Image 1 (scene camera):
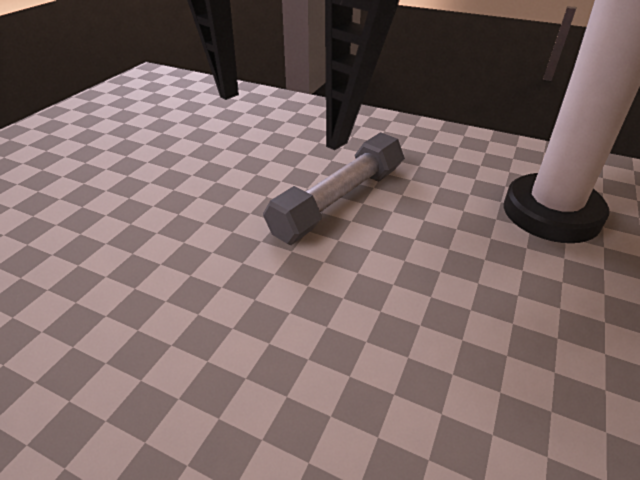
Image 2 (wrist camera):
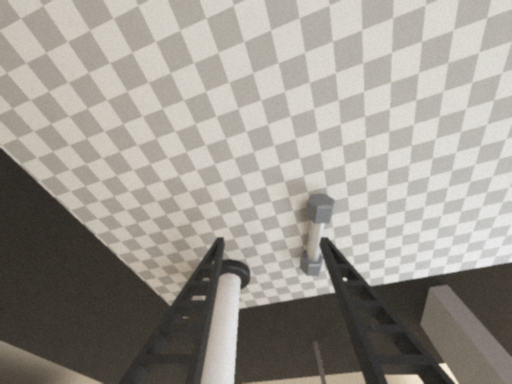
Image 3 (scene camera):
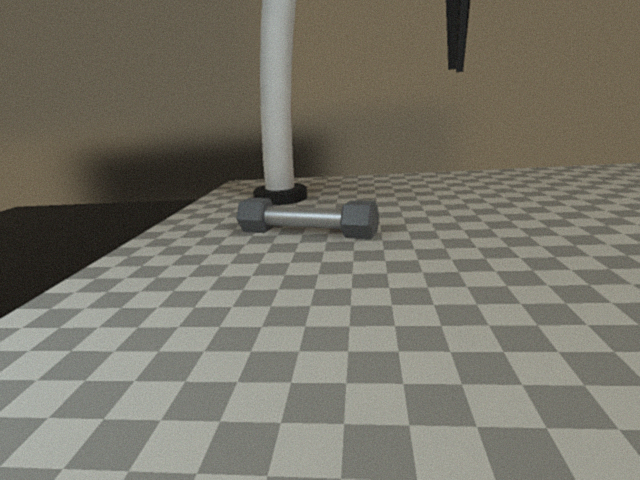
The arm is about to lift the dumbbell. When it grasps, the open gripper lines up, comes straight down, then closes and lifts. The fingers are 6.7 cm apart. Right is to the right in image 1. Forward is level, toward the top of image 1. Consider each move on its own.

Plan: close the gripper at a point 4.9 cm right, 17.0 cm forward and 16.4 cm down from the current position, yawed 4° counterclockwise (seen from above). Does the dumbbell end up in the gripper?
Yes.

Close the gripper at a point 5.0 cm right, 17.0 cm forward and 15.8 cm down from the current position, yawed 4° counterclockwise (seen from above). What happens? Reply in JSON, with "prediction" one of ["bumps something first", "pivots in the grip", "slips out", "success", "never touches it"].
{"prediction": "success"}
